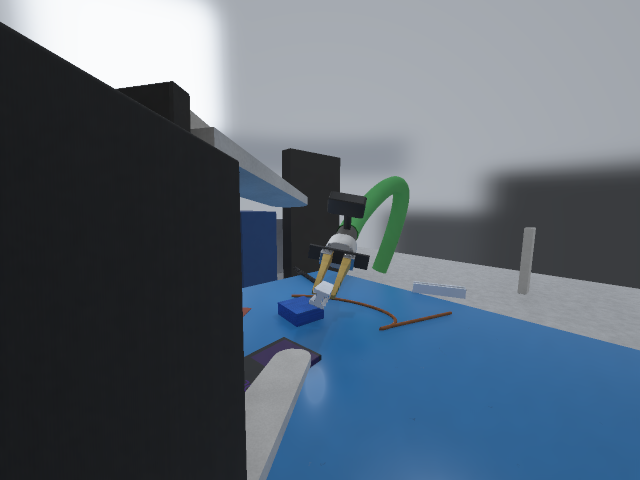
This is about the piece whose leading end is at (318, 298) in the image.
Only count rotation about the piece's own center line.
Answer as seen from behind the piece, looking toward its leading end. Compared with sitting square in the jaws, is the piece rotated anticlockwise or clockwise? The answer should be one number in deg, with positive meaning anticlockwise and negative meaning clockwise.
10
